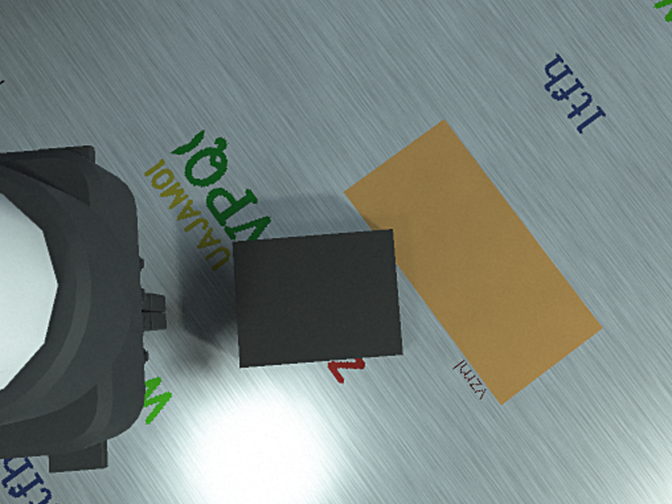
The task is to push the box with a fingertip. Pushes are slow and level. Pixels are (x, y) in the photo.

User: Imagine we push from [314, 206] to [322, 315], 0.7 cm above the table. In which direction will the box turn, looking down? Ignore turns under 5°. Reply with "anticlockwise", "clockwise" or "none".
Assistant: none
